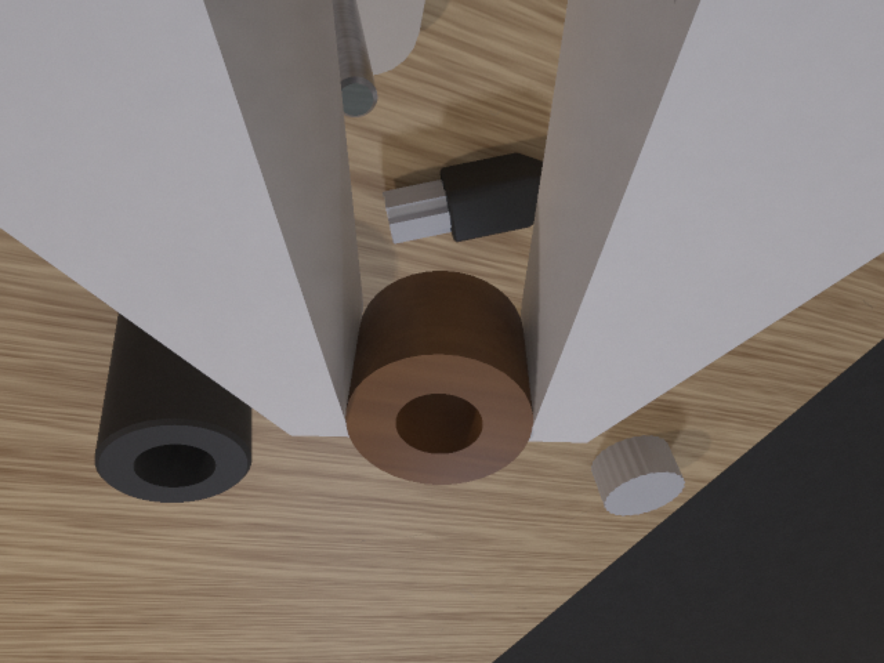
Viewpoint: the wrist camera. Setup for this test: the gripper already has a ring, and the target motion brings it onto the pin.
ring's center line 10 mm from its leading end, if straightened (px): x=457, y=405
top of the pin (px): x=355, y=99
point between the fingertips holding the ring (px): x=440, y=372
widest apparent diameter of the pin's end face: 36 px
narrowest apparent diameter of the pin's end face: 32 px
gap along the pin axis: 43.1 mm
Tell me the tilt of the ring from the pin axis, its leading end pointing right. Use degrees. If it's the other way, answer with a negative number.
10
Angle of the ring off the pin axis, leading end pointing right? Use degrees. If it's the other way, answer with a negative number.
10
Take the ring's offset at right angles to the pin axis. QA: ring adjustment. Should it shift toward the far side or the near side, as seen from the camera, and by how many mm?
Near side, 6.4 mm
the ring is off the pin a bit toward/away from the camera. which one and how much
away, 6.4 mm
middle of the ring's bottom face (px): x=441, y=336
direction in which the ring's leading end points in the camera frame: [0.02, -0.63, 0.77]
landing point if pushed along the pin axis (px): x=392, y=131
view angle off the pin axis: 30 degrees
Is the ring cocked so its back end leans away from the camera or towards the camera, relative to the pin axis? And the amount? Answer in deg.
towards, 10 degrees
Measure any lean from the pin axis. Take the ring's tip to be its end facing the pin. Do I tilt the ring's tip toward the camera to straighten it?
Yes.
